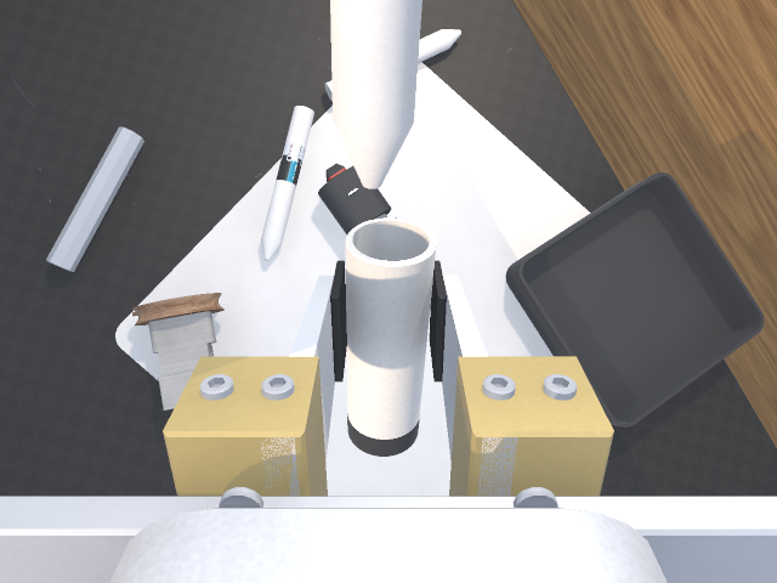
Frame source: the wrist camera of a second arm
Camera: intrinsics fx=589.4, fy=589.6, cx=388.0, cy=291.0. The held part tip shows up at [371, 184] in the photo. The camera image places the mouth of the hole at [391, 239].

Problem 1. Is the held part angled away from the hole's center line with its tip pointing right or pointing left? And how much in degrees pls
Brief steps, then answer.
Tip at [371, 184]
30 mm back along its center line: [375, 22]
If it were straight, that would be at [375, 20]
The difference has a component of 0.9 px right
At about 6.02 px/mm, that's 0.9 / 6.02 = 0.1 mm
Its back end leans asin(0.1 / 30) = 0° that way
So: 0°
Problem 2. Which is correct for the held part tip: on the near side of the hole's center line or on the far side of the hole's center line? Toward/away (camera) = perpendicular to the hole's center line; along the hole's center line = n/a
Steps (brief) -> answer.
Tip at [371, 184], hole at [391, 239]
Gap along the axis ≈ 11.7 mm
Pushed straight in, it lands at [370, 235]
Its miss has a component of 3.7 px to the far side
Scale that way ≈ 2.51 px/mm
Offset = 3.7 / 2.51 = 1.5 mm
So: far side
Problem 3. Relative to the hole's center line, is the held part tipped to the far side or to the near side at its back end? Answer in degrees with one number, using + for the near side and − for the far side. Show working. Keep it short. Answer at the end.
If it were straight, the held part would be seen about 64° from end-on
It's seen about 61° from end-on
Its back end leans 64 - 61 = 3° to the near side, so its tip points to the far side
So: +3
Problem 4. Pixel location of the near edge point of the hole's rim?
[391, 261]
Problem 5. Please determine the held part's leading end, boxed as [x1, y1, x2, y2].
[362, 180, 381, 189]
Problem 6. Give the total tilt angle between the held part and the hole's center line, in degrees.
2°
